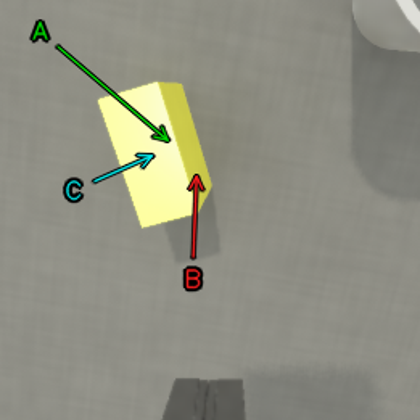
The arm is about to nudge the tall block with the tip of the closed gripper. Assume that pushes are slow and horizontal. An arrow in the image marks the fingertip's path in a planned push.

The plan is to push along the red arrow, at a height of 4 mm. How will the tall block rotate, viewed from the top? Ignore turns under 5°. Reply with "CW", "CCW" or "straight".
CCW
